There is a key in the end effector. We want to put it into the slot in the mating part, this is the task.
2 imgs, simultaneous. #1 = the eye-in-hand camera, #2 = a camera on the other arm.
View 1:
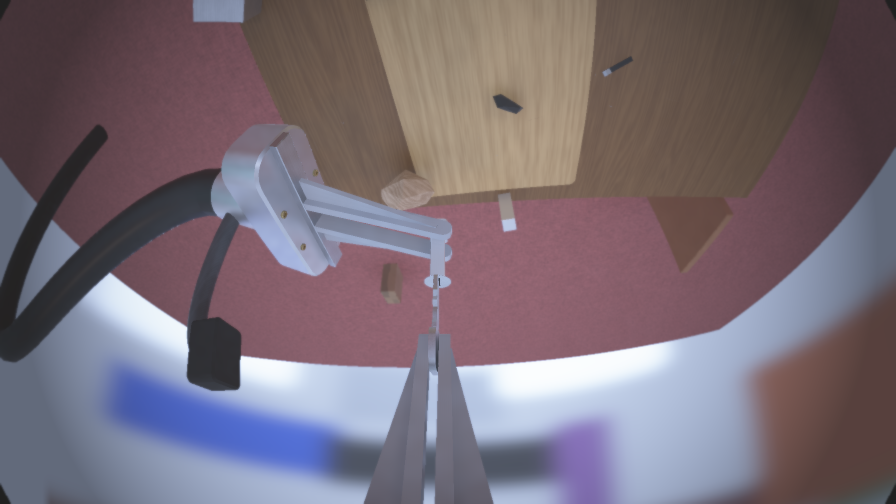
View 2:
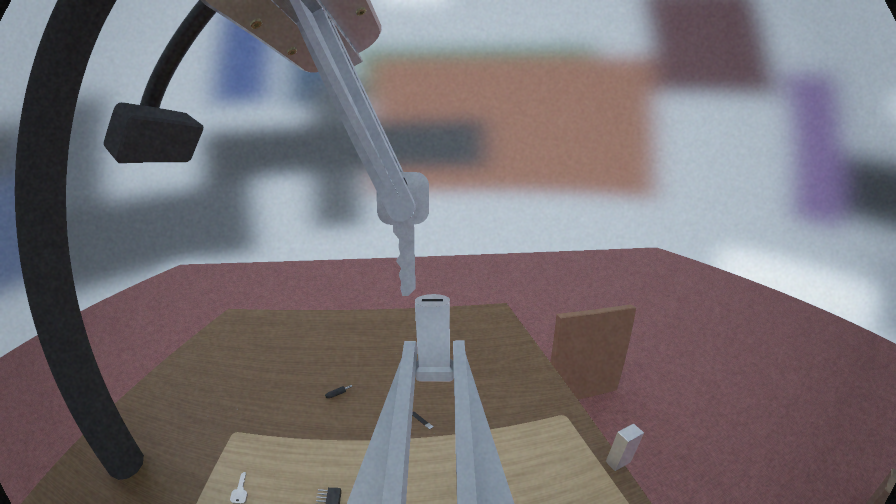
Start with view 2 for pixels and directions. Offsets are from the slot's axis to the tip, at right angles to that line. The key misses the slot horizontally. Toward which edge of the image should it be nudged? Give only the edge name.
right

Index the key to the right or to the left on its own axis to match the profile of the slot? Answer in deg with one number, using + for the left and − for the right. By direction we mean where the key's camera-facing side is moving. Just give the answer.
5

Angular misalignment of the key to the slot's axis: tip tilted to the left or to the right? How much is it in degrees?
Left, 1°
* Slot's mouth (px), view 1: [437, 281]
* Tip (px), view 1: [435, 275]
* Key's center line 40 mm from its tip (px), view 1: [435, 354]
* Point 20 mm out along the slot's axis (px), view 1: [437, 316]
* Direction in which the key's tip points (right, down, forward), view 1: [-0.01, -0.83, 0.55]
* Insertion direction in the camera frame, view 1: [0.00, -0.82, 0.57]
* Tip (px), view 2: [405, 294]
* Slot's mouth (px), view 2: [432, 300]
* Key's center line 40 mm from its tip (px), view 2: [402, 194]
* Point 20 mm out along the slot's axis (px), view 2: [430, 252]
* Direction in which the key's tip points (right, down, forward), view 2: [0.00, 0.98, 0.22]
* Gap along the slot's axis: 3 mm
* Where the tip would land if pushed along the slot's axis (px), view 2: [405, 300]
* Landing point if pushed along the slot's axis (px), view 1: [436, 271]
